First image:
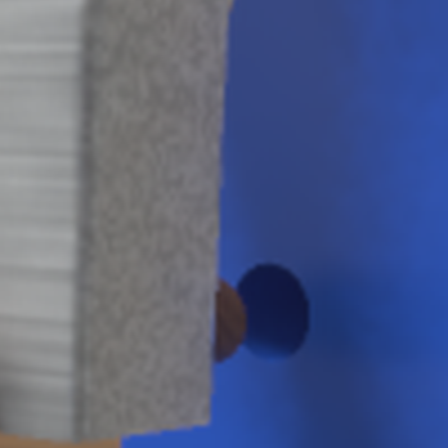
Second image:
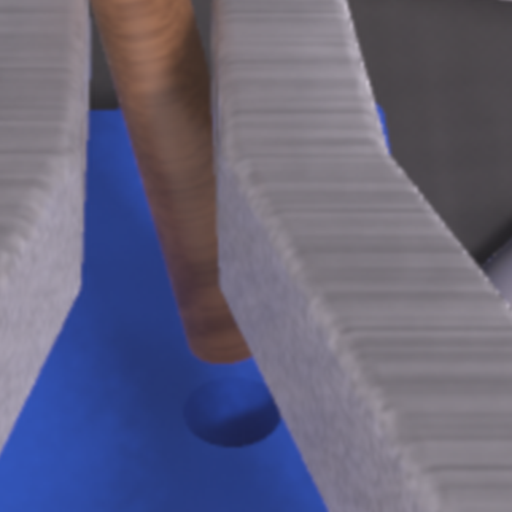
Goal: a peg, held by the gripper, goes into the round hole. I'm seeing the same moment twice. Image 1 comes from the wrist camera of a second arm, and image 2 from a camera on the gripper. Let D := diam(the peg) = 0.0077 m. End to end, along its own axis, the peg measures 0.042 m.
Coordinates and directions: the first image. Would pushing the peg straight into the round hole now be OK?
Not yet. Tilt the peg's rear end 2° toward the top of the picture and 11° further from the camera, pivoting on its tip. Then push it straight in.
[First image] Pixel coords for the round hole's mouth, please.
[270, 312]
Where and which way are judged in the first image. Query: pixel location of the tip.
[205, 319]
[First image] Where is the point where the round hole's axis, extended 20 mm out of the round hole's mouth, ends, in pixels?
[113, 329]
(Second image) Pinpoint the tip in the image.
[232, 332]
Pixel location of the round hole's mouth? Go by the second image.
[232, 411]
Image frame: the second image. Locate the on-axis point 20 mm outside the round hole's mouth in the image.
[225, 221]
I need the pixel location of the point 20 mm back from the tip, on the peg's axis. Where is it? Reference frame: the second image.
[178, 138]
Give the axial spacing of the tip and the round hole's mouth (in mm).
8.5
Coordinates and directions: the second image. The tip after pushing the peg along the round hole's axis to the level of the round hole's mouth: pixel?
[235, 411]
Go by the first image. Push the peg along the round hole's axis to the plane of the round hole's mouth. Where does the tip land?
[268, 312]
